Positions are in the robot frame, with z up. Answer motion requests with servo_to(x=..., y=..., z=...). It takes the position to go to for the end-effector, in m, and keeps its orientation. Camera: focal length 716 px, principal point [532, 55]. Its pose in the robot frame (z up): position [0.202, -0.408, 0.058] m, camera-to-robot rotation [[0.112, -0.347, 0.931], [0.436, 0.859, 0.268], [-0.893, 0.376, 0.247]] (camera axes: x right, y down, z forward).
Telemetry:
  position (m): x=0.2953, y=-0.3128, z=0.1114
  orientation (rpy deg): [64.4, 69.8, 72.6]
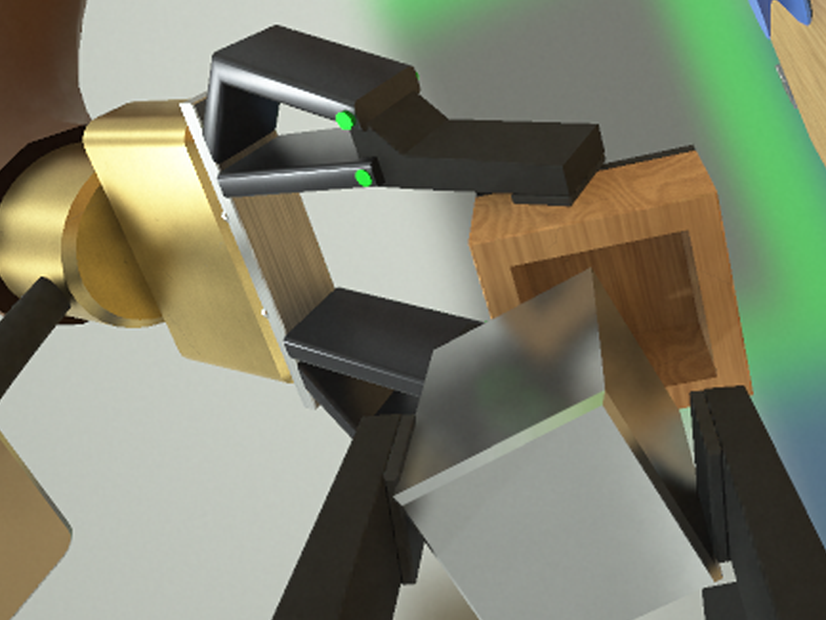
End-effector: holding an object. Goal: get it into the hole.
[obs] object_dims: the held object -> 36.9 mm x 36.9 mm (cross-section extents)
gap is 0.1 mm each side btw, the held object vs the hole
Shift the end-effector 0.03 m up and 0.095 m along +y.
servo_to(x=0.2953, y=-0.2178, z=0.1414)
